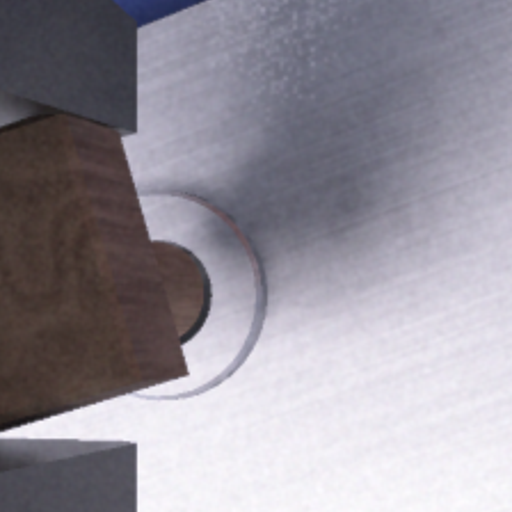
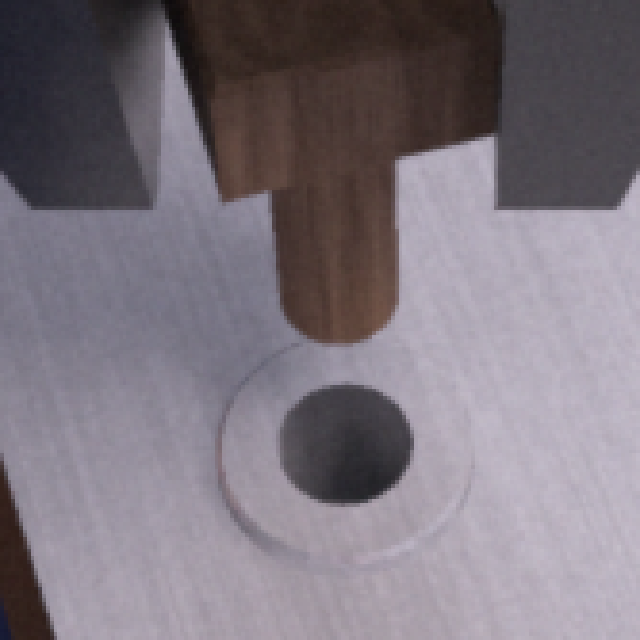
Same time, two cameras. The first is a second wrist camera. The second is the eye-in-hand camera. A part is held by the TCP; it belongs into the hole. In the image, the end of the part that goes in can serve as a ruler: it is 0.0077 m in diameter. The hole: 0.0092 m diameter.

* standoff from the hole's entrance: 13.8 mm
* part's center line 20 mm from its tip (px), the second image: (328, 120)
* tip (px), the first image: (154, 292)
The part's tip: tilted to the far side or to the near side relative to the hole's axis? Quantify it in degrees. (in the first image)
1° to the far side
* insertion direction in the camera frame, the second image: [0.00, 0.55, 0.83]
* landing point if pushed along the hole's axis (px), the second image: (345, 393)
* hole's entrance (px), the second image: (345, 443)
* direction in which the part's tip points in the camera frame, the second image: [0.00, 0.56, 0.83]
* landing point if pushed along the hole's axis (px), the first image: (203, 295)
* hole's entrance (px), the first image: (158, 295)
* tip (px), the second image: (339, 293)
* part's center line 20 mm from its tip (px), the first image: (68, 288)
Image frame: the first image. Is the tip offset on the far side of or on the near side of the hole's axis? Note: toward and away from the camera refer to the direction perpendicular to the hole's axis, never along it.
near side
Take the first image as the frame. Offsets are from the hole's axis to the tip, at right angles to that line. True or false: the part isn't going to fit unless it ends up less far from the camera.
False
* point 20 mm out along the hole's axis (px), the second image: (335, 297)
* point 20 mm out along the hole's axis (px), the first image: (78, 292)
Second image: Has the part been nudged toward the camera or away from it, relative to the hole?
Away from it
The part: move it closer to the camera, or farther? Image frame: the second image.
Closer
